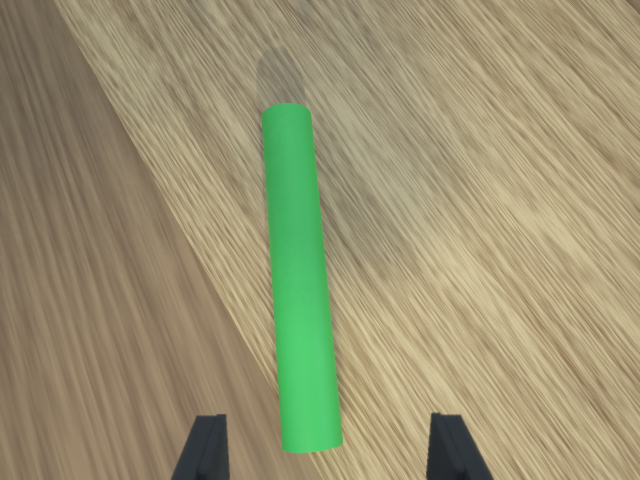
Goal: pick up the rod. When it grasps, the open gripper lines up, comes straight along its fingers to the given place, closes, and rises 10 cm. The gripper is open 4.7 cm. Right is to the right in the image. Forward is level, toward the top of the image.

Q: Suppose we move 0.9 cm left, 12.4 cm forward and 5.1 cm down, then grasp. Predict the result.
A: The fingers miss it, and close on air.

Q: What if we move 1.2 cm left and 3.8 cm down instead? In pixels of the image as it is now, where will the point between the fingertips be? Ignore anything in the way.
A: [288, 420]

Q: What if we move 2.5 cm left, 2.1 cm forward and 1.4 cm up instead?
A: [212, 353]

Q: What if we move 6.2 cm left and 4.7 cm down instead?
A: [141, 417]

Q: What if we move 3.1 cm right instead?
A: [458, 444]

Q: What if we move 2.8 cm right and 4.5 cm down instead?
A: [407, 417]

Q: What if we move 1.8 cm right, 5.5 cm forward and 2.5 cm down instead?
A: [379, 246]
